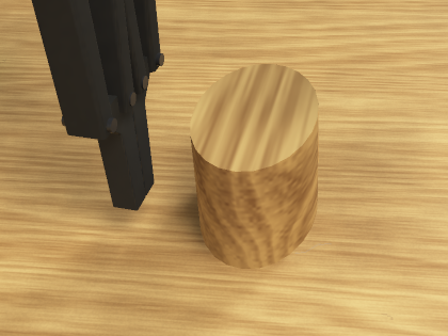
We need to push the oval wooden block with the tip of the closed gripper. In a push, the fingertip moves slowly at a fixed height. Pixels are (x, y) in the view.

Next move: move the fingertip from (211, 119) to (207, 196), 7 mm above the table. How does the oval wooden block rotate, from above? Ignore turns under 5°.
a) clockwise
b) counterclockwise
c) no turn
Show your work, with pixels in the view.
In the view, it goes mostly down.
The center of mass is at (257, 161). Projected to the push's height, it's at (259, 192).
The push's line passes left of the center of mass.
Pushing down, left of the center of mass, turns it counterclockwise.
Answer: b
